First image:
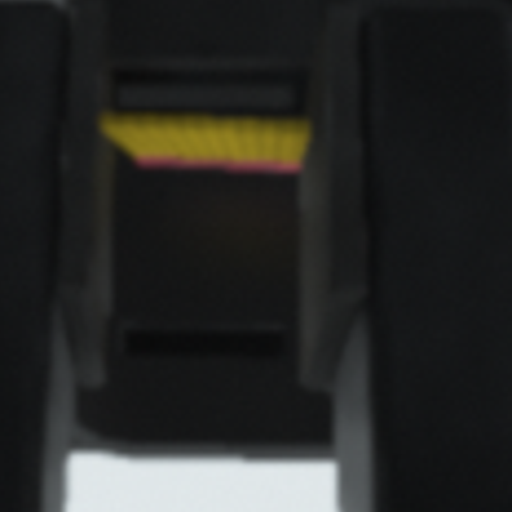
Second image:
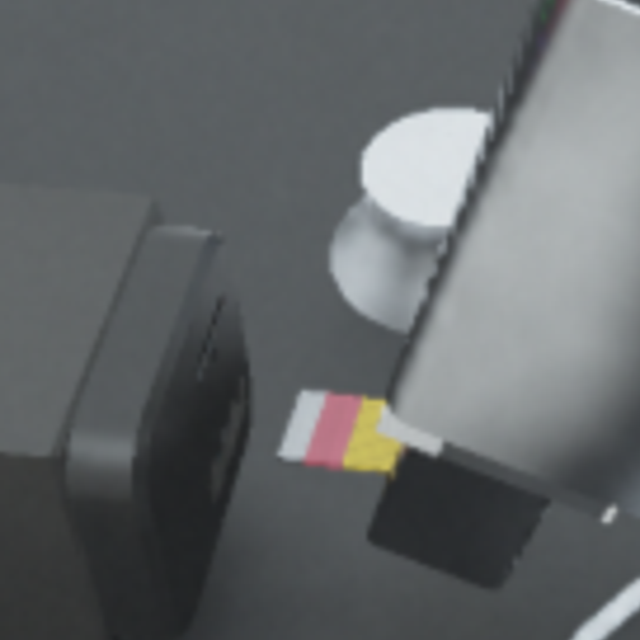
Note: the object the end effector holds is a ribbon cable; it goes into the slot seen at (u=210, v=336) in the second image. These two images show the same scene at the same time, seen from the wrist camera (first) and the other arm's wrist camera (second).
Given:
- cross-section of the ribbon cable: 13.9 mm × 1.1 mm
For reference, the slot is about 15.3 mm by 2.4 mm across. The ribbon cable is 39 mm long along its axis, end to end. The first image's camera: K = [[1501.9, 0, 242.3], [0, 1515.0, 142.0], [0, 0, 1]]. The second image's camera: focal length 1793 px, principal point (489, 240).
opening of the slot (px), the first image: (202, 340)
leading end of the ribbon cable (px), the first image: (221, 162)
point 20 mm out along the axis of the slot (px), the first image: (181, 344)
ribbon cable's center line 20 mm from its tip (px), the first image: (212, 145)
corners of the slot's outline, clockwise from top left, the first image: (124, 326), (281, 328), (281, 354), (123, 352)
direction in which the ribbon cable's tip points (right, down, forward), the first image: [0.02, 0.08, 1.00]
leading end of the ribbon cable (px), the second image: (290, 425)
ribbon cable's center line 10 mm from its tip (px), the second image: (353, 432)
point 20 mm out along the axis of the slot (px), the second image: (341, 348)
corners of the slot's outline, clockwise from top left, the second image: (221, 294), (223, 305), (198, 379), (196, 368)
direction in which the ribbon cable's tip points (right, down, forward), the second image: [-0.98, -0.09, 0.16]
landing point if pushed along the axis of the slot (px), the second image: (219, 418)
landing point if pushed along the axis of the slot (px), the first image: (229, 173)
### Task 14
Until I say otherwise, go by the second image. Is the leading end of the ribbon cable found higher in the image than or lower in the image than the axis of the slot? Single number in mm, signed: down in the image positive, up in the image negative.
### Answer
12
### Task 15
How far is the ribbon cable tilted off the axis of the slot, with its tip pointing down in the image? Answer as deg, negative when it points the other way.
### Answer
-1
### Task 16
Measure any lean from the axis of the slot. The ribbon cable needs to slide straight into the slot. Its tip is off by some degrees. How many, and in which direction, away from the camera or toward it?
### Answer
3 degrees, away from the camera.
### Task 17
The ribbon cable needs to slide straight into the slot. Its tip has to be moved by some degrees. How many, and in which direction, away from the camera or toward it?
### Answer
3 degrees, toward the camera.
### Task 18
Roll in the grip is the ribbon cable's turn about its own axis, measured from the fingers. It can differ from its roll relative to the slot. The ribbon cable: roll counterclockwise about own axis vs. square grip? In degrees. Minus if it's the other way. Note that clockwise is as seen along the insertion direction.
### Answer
-2
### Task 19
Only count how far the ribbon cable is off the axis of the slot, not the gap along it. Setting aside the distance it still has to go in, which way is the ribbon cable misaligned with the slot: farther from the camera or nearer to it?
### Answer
Farther
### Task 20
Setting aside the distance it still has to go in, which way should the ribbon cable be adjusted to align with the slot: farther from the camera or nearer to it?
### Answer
Nearer
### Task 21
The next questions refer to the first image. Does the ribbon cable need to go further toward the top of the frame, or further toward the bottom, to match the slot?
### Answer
Further toward the bottom
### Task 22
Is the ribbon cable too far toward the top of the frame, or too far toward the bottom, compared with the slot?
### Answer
Too far toward the top
